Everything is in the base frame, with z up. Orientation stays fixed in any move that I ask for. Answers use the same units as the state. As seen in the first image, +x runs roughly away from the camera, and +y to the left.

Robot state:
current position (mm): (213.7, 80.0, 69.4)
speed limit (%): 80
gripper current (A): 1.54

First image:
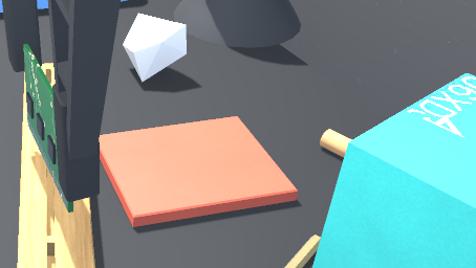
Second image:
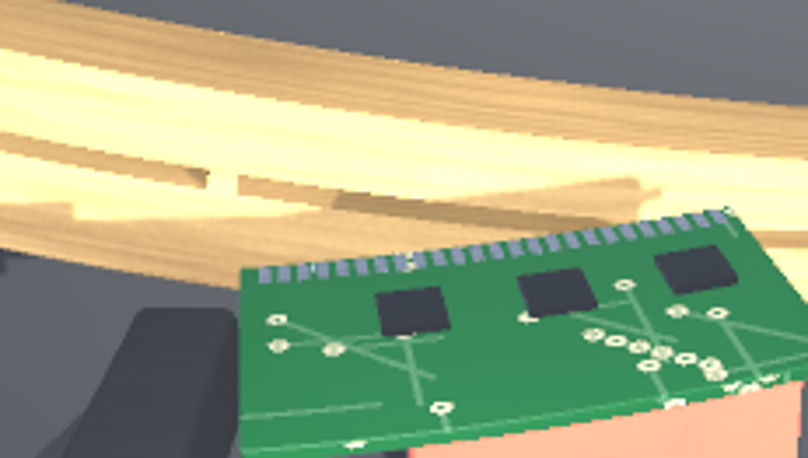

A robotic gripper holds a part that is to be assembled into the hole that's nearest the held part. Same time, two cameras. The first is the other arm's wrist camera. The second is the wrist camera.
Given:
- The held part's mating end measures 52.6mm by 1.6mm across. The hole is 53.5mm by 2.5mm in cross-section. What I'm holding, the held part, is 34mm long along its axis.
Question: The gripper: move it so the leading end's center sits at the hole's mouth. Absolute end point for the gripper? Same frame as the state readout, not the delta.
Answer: (213.8, 79.6, 60.8)
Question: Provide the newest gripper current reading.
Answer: 1.54 A
